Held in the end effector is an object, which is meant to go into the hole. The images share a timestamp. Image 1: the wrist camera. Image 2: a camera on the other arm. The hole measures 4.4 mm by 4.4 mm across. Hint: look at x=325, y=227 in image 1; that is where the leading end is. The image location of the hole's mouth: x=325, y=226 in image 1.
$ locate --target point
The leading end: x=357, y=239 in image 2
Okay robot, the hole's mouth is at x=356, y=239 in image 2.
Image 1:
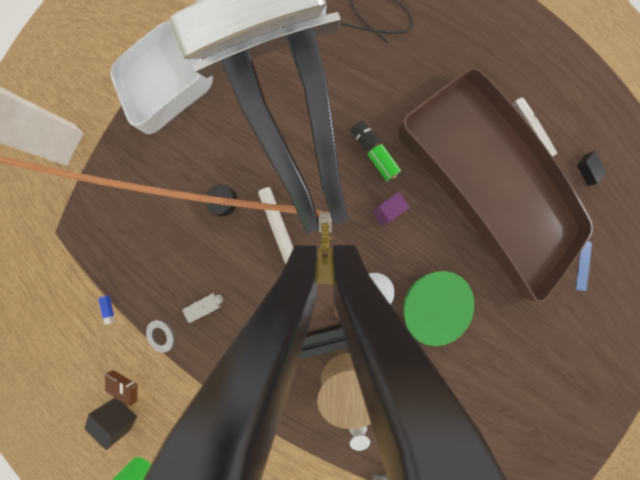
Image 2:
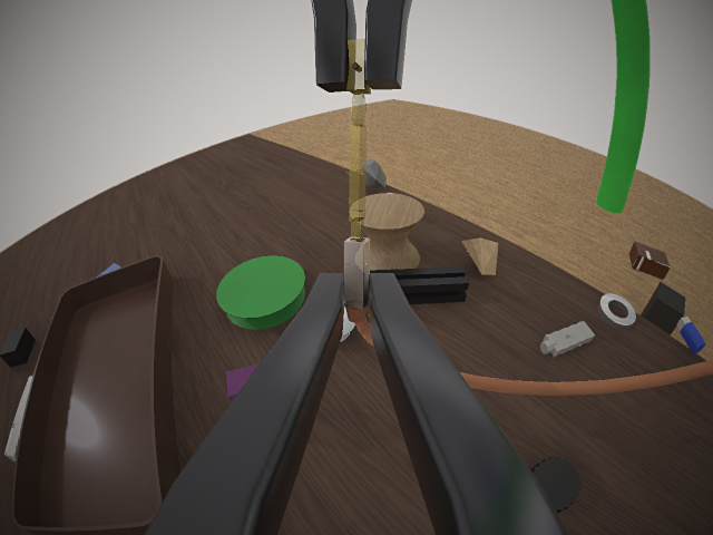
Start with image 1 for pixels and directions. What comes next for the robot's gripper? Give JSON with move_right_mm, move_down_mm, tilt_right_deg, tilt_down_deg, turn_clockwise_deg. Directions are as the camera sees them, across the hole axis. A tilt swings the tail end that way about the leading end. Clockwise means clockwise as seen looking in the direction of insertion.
{"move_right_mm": 0.0, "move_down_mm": -0.1, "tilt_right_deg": 0, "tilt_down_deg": 0, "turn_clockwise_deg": 0}
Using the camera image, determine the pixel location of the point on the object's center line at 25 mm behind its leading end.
x=325, y=240
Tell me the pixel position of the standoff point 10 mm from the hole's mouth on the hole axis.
x=325, y=231
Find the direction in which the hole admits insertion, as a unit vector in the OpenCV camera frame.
[0.01, -0.30, 0.95]
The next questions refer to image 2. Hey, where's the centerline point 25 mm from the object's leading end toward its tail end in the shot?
x=358, y=164
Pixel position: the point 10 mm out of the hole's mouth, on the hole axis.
x=357, y=210
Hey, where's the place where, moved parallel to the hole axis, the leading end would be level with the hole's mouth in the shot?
x=357, y=239
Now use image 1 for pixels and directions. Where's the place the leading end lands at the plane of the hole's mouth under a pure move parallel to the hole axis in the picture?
x=325, y=227
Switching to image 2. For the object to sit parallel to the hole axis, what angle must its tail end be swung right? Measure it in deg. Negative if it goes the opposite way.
0
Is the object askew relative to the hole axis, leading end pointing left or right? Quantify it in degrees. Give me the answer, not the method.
0°
